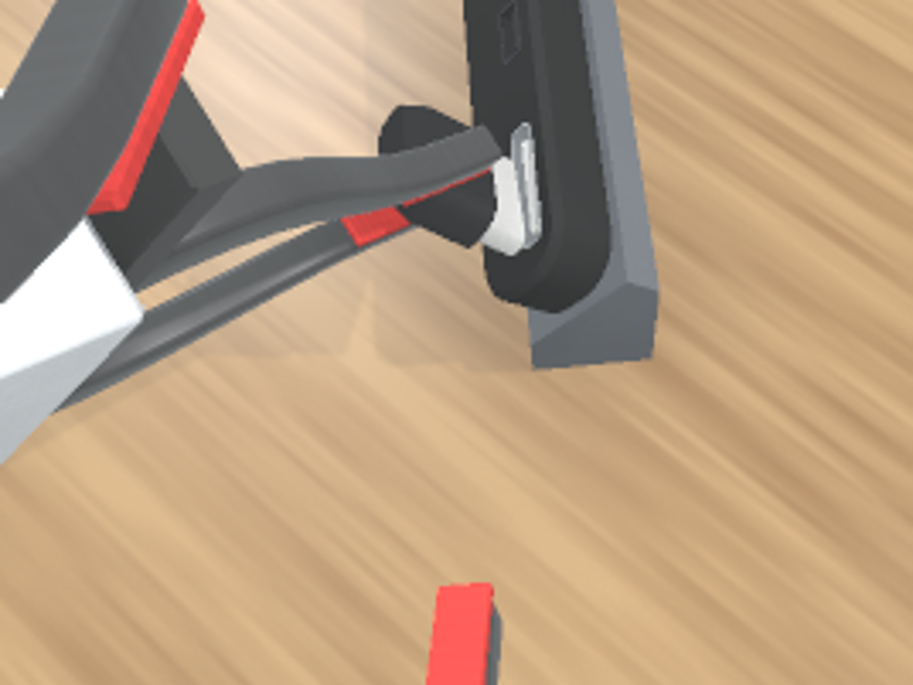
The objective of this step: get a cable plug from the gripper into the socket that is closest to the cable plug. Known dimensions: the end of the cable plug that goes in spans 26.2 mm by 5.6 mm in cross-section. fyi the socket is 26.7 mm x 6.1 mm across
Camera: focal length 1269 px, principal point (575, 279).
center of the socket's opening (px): (525, 184)
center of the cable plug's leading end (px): (512, 207)
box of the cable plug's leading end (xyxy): [498, 157, 527, 261]
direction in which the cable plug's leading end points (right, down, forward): [0.80, 0.37, 0.47]
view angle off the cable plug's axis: 65.6°
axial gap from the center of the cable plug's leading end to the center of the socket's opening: 2.5 mm
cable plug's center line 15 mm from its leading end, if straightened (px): (446, 186)
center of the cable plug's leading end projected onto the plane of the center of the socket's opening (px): (522, 211)

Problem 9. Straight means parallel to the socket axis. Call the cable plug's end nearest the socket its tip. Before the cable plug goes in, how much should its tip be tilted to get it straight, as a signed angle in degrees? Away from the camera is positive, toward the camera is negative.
+8.0°

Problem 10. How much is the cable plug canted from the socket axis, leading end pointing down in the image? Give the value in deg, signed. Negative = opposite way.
7.2

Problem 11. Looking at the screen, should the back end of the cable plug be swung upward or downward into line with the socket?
downward

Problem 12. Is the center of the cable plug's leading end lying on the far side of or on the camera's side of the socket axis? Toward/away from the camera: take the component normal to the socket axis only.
camera's side

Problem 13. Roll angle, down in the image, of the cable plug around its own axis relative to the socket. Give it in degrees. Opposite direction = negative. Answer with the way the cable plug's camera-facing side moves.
-16.5

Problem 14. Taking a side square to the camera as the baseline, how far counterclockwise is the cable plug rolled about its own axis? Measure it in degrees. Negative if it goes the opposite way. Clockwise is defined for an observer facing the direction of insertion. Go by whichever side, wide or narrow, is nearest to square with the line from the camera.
-31.1

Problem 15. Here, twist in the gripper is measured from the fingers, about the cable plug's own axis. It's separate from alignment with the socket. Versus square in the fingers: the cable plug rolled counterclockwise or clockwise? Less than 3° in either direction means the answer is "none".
counterclockwise
